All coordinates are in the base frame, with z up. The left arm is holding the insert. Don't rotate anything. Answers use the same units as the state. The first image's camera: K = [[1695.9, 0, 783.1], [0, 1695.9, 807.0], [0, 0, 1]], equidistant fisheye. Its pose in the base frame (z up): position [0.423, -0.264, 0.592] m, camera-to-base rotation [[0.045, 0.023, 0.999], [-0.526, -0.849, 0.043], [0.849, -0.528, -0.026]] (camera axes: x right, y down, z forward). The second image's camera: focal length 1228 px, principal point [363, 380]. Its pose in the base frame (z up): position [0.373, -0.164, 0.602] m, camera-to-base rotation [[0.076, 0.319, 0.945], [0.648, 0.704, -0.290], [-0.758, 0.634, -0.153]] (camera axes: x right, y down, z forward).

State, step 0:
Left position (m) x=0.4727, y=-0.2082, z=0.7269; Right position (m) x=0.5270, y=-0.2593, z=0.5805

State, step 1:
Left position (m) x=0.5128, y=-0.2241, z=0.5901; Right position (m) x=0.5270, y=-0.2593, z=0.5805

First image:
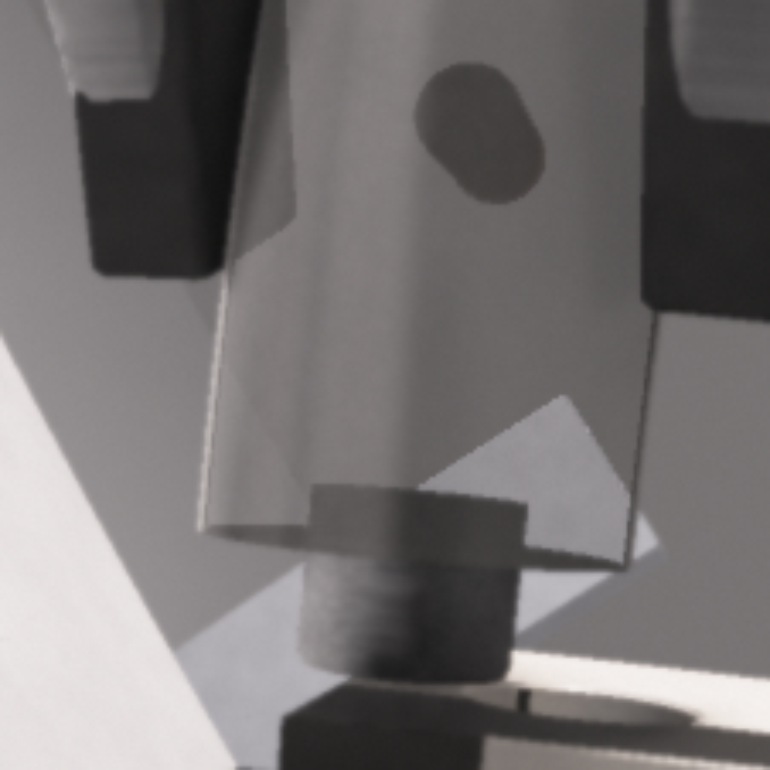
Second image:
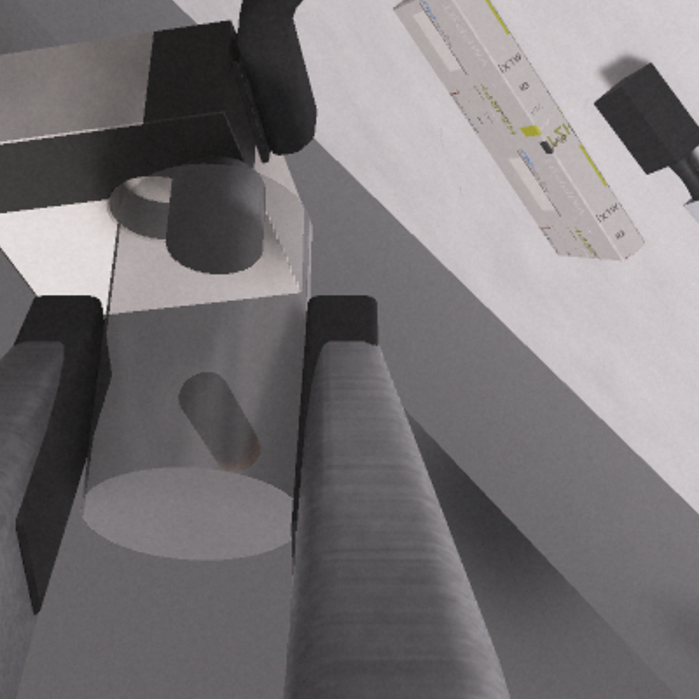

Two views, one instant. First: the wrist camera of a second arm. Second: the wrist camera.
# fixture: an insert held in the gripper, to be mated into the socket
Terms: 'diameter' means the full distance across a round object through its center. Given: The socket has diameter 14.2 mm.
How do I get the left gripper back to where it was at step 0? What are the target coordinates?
x=0.4727, y=-0.2082, z=0.7269
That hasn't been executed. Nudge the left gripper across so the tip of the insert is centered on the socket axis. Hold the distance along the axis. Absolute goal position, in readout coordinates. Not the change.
x=0.5193, y=-0.2291, z=0.5982
